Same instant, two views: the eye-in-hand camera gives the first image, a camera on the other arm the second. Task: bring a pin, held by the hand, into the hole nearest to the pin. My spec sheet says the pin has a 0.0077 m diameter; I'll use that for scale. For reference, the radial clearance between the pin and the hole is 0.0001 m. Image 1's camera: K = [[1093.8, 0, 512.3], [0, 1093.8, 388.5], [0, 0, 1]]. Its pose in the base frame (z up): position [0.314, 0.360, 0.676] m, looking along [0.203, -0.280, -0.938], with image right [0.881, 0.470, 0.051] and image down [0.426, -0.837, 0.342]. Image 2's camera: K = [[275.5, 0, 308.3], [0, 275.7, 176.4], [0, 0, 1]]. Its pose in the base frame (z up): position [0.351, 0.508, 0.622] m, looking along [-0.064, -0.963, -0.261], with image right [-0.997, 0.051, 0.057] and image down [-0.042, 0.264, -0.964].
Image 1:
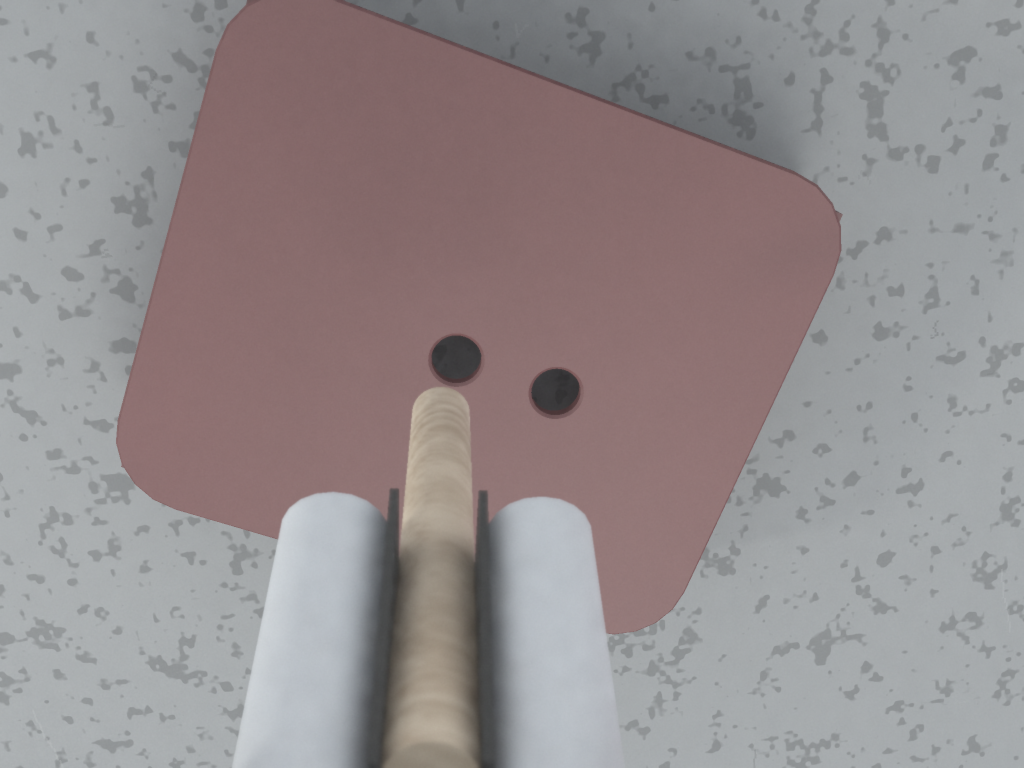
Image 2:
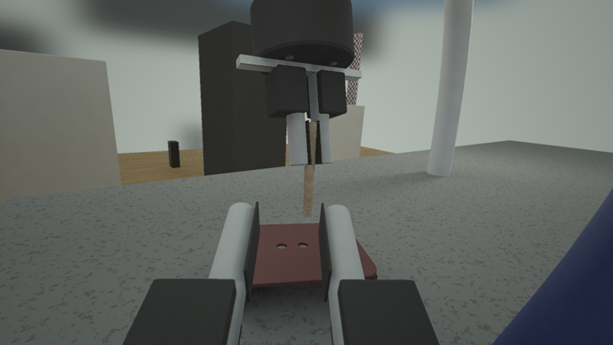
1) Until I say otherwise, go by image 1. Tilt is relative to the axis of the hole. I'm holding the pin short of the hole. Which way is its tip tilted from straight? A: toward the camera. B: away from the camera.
A
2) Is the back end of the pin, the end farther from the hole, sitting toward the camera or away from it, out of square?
Away from it
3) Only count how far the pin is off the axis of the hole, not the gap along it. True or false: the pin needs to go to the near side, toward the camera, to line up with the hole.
False
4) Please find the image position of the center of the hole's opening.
[456, 360]
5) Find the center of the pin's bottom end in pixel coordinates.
[441, 413]
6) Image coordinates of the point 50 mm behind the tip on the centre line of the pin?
[434, 627]
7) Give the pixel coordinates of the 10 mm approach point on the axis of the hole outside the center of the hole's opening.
[456, 381]
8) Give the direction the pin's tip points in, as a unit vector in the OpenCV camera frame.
[-0.05, -0.38, 0.93]
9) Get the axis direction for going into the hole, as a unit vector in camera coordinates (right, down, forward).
[-0.05, -0.34, 0.94]
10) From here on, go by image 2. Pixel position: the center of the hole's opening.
[302, 244]
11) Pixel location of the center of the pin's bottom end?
[307, 214]
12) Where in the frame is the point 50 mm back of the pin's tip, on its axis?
[310, 150]
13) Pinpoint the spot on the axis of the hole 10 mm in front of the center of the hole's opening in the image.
[303, 233]
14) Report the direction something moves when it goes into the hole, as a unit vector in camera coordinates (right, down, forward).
[-0.06, 0.96, 0.26]
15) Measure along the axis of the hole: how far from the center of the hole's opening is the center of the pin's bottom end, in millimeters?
25.6 mm
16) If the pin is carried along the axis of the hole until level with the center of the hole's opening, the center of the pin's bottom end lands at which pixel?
[305, 244]
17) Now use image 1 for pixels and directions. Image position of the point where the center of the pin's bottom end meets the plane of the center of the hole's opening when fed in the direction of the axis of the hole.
[442, 354]
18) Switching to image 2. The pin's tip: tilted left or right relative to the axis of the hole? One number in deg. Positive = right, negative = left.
1
